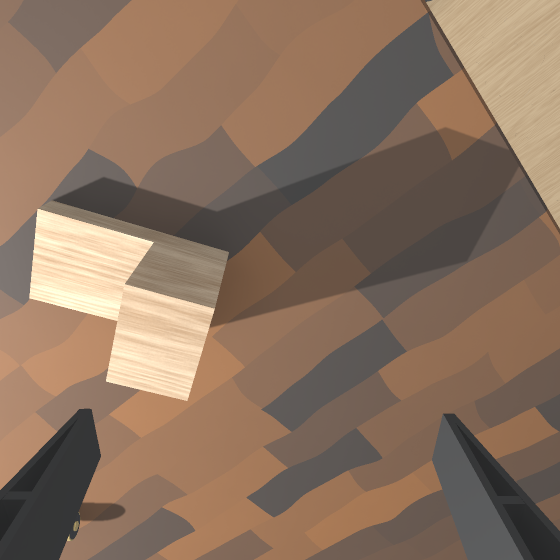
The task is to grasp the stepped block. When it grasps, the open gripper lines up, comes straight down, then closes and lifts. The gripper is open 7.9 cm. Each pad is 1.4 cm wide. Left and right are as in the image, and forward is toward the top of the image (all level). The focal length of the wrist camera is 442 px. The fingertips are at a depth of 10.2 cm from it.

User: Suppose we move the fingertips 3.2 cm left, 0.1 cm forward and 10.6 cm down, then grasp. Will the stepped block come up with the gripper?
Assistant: No.

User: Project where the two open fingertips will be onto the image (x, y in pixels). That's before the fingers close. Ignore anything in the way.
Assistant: [110, 255] and [287, 258]

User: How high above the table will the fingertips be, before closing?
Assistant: 3.3 cm
